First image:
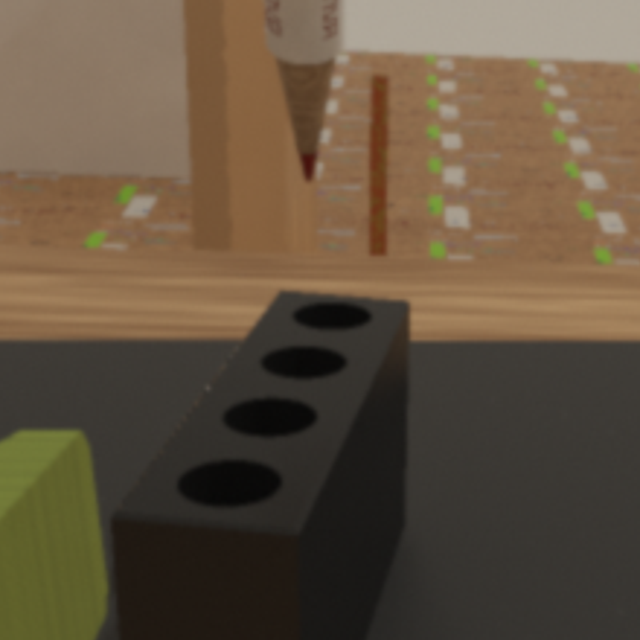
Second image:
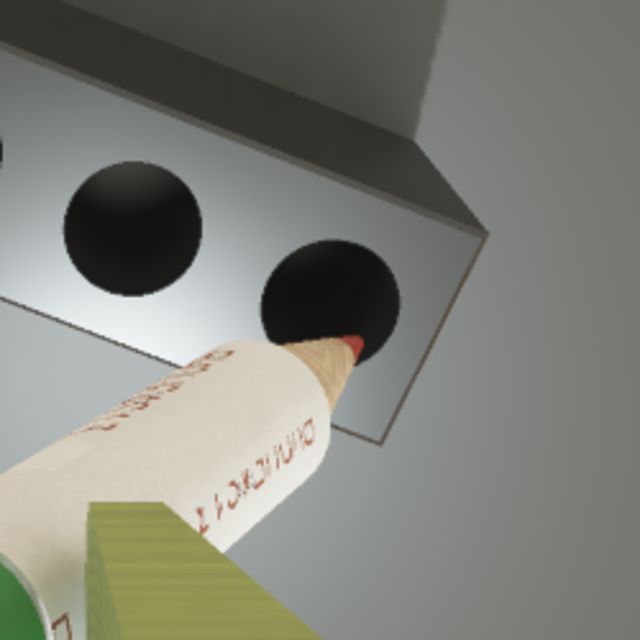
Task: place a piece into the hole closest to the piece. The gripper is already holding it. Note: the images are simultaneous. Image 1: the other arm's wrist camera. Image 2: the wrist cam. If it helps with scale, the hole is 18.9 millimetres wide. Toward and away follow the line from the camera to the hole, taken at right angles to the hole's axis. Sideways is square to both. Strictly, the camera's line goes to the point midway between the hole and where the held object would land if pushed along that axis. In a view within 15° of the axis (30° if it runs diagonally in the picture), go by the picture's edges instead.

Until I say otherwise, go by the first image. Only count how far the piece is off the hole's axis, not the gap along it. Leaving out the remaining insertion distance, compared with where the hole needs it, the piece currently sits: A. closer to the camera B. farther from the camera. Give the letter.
A

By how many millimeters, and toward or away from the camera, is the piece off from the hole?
2 mm toward the camera.

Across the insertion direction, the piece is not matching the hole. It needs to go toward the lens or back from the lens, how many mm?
Back from the lens, 2 mm.

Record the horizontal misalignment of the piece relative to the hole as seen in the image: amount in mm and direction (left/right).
5 mm left

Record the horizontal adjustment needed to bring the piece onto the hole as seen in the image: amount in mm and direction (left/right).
5 mm right

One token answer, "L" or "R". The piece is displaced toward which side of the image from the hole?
L

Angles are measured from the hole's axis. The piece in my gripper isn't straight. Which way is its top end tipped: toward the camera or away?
Toward the camera.
